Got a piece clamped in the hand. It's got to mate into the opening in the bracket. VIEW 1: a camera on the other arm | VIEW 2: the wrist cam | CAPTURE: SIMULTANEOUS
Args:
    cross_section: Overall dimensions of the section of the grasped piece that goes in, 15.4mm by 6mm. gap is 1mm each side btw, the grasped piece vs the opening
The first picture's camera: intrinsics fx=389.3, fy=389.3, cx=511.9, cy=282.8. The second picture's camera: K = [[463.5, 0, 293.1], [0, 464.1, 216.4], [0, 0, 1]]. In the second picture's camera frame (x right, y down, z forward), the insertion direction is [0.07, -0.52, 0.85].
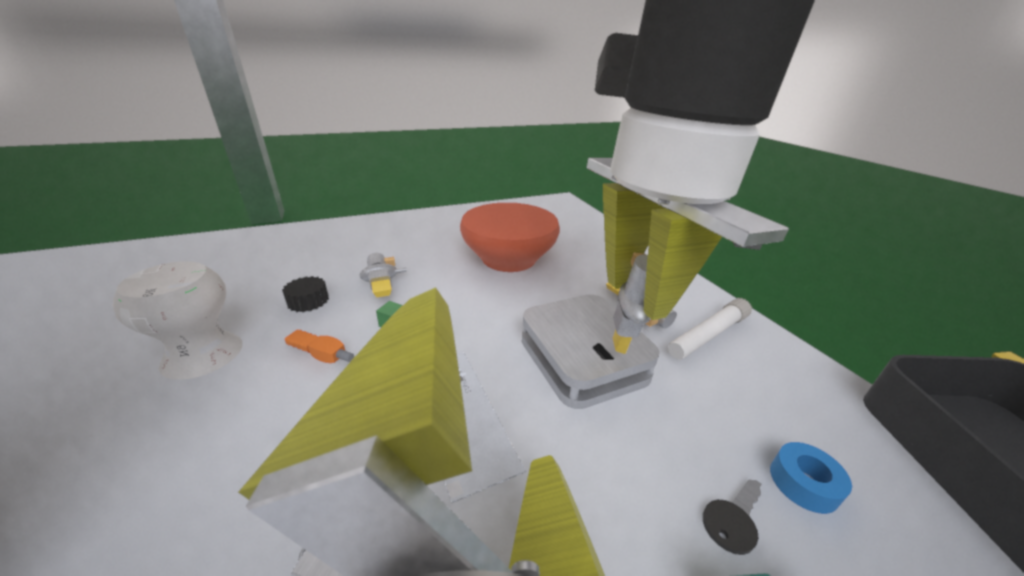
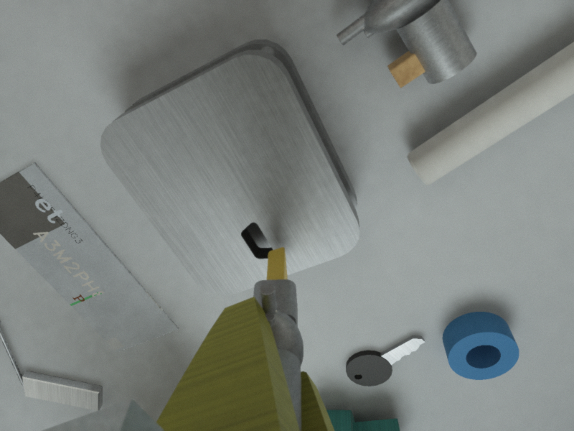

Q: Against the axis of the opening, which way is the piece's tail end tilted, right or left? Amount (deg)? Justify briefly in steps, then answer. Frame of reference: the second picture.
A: Tip at [277, 262]
30 mm back along its center line: [275, 330]
If it were straight, that would be at [268, 321]
The difference has a component of 8.7 px right
At about 3.25 px/mm, that's 8.7 / 3.25 = 2.7 mm
Its tail end leans asin(2.7 / 30) = 5° that way, so its tip points left
=> 5 deg right
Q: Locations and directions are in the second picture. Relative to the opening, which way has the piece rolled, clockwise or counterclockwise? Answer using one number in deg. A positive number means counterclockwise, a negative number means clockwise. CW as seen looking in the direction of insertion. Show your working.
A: Across its tip, its midline runs from [269, 262] to [285, 261]
Matched to the opening, that would run from [270, 264] to [284, 259]
So it's rolled about 24° clockwise
=> -24
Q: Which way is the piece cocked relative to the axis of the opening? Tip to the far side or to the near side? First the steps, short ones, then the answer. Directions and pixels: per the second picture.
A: If it were straight, the piece would be seen about 37° from end-on
It's seen about 45° from end-on
Its tail end leans 45 - 37 = 8° to the far side, so its tip points to the near side
=> near side
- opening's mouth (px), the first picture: [602, 352]
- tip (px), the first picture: [618, 344]
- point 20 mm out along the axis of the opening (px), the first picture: [607, 327]
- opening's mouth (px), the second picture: [257, 242]
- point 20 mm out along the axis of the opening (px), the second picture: [249, 276]
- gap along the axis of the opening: 8.6 mm
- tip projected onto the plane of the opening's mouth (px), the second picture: [280, 248]
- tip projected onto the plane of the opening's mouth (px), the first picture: [616, 355]
